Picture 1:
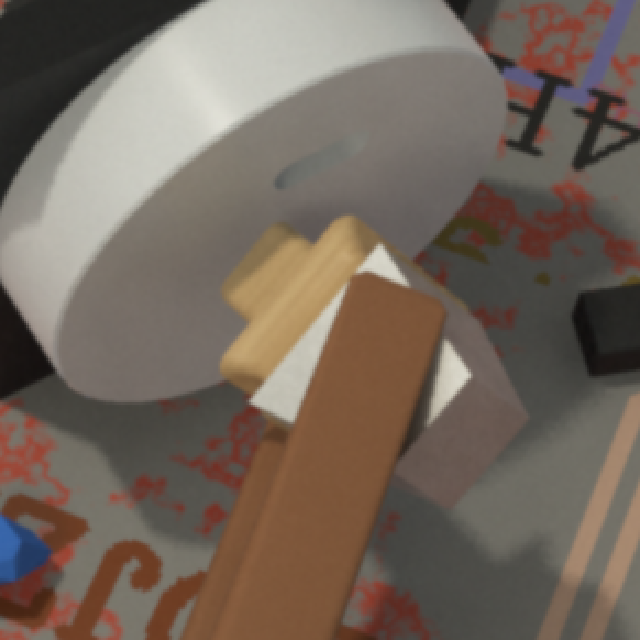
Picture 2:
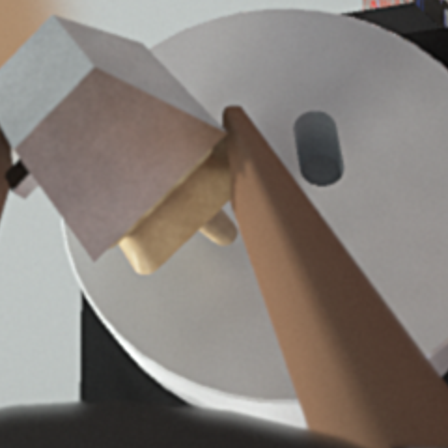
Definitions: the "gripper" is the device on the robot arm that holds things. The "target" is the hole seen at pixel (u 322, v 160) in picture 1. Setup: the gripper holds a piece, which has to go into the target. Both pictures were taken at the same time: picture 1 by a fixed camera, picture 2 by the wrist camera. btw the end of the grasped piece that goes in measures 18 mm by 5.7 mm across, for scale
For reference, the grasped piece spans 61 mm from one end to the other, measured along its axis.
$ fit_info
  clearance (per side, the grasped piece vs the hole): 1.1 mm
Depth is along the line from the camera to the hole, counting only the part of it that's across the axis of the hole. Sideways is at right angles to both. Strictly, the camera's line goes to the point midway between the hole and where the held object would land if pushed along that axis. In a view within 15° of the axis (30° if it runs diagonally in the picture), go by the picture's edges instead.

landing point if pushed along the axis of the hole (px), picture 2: (217, 229)
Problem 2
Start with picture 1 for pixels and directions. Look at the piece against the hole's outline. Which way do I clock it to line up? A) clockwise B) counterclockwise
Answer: A
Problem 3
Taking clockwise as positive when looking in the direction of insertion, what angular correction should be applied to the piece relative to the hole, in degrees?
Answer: 31.5°
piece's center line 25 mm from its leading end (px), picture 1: (333, 331)
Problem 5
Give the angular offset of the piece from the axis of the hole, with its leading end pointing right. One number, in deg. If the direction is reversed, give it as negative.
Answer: -10.4
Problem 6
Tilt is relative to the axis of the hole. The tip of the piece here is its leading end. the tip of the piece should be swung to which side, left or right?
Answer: right
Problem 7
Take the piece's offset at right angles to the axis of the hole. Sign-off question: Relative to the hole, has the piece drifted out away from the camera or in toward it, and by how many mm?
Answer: Out away from the camera, 3.3 mm
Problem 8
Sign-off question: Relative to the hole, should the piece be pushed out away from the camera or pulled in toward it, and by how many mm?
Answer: In toward the camera, 3.3 mm
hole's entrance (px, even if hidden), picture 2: (167, 165)
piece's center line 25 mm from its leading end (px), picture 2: (148, 166)
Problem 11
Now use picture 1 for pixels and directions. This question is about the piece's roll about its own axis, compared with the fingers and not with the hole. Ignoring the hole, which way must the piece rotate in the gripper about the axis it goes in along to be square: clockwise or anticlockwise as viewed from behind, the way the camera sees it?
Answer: clockwise
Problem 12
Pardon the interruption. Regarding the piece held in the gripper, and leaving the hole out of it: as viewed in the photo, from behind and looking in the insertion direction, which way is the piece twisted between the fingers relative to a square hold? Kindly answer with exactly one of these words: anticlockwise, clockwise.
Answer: anticlockwise
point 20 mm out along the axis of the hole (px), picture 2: (149, 123)
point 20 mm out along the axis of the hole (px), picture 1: (382, 243)
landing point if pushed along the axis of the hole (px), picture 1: (234, 232)
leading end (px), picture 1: (254, 260)
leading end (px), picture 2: (212, 216)
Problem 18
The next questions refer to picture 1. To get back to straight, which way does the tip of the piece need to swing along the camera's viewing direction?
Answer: Toward the camera
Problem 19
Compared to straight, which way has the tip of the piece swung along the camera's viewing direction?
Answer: Away from the camera
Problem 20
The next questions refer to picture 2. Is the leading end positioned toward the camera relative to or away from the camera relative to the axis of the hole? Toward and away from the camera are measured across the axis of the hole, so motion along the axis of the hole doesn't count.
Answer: toward
